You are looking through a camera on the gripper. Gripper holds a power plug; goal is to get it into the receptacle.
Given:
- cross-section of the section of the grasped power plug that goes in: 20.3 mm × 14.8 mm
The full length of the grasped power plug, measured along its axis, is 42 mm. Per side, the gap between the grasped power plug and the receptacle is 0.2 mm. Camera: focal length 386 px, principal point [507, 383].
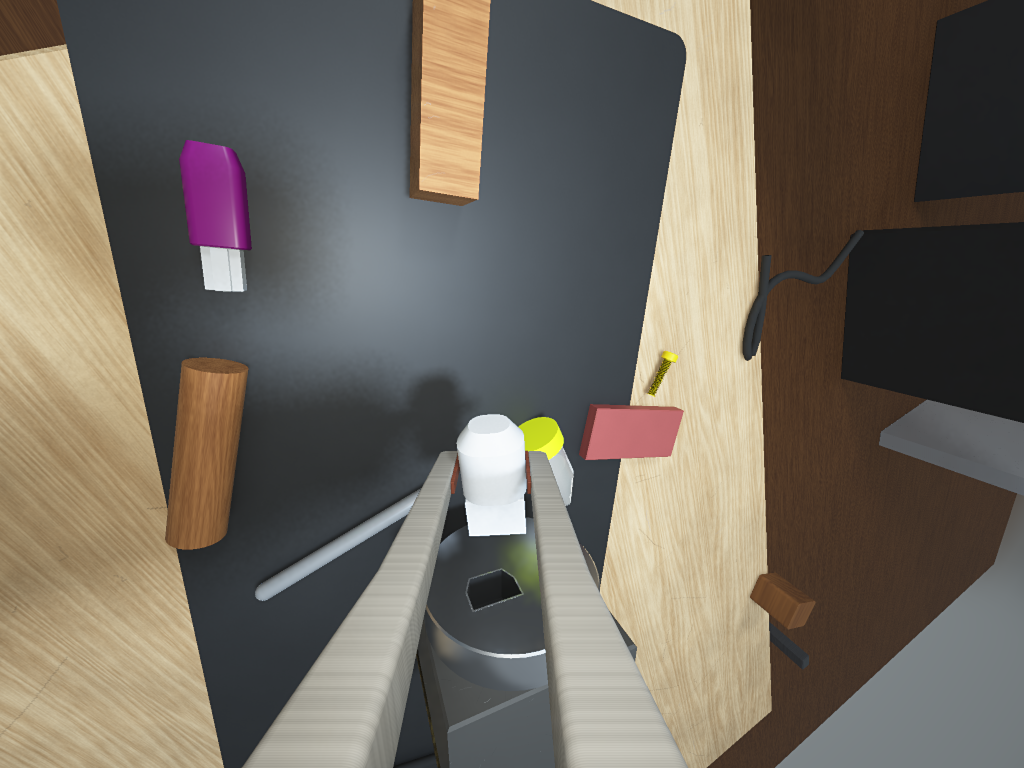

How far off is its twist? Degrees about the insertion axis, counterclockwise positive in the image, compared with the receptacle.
-22
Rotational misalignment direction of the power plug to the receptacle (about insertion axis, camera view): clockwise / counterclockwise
clockwise
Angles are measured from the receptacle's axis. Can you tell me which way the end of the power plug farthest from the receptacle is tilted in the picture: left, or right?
Left
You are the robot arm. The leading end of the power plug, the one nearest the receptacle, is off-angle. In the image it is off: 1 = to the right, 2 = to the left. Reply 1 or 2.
1
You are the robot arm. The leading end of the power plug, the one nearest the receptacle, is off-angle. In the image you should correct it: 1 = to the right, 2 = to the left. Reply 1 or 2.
2
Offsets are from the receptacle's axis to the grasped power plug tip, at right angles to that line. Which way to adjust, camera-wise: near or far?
Far.
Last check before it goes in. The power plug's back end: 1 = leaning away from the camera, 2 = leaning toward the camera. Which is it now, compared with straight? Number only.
2
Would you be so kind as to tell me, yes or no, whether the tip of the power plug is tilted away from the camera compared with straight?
Yes
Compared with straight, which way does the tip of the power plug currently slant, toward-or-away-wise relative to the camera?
Away from the camera
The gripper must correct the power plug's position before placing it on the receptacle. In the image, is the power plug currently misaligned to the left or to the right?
To the right
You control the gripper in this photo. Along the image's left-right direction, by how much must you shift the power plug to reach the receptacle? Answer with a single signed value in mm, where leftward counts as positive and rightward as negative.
+2.9 mm
